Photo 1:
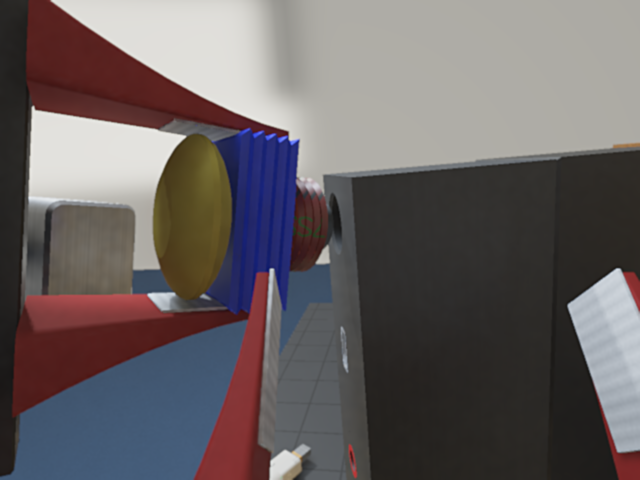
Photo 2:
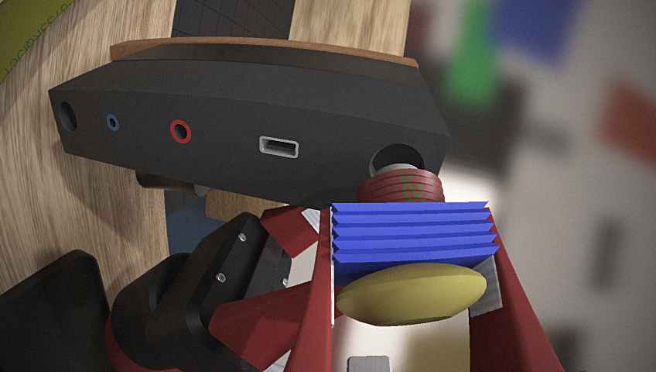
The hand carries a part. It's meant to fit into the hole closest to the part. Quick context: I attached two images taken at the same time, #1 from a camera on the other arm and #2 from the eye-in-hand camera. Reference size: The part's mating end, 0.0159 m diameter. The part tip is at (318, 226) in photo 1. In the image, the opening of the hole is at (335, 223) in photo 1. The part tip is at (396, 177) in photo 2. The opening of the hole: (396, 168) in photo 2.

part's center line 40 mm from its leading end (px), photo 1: (182, 216)
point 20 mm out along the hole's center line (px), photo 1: (268, 230)
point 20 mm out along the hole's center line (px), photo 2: (398, 205)
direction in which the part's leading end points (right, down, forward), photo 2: [0.00, -0.85, 0.52]
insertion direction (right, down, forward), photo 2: [0.18, -0.56, 0.81]
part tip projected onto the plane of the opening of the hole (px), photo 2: (396, 169)
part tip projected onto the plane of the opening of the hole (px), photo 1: (335, 224)
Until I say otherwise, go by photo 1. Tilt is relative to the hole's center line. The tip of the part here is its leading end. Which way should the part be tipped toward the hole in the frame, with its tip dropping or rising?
rising
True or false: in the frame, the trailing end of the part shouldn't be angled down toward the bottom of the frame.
False
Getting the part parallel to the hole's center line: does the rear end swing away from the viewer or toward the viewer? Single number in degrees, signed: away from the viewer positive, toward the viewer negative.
25
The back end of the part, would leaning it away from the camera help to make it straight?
Yes
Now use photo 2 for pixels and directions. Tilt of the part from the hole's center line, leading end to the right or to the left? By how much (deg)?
left, 5 degrees
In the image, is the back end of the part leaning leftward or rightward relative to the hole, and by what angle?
Rightward, 5°
